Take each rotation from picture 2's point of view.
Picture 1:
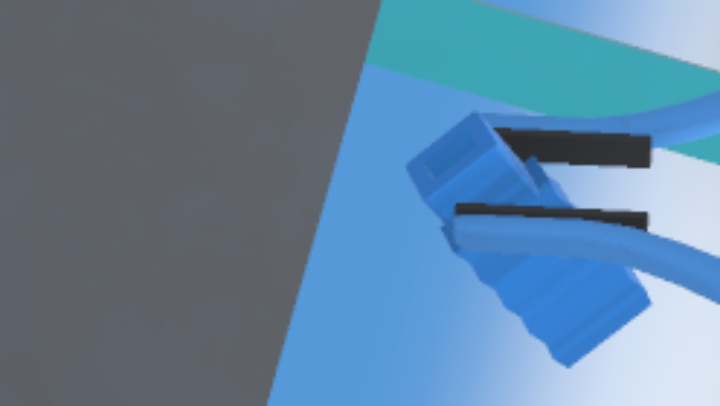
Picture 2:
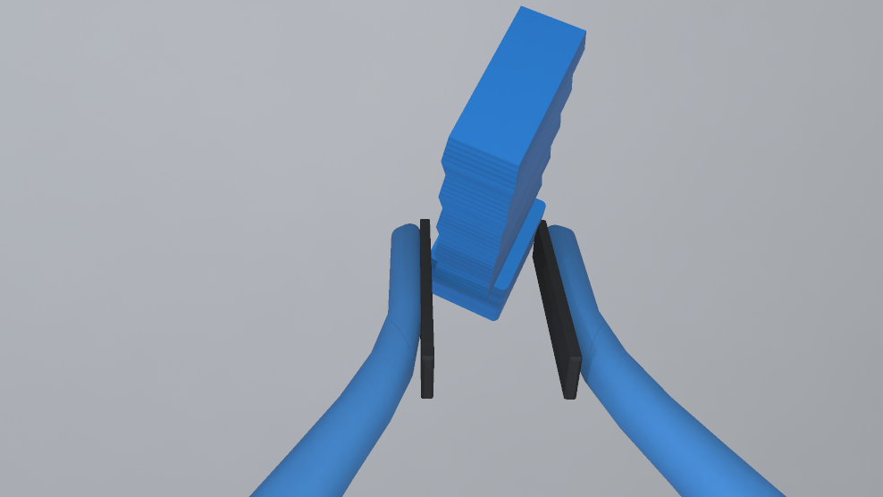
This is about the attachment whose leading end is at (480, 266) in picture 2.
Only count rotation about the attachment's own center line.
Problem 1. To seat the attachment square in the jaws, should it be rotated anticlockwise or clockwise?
anticlockwise
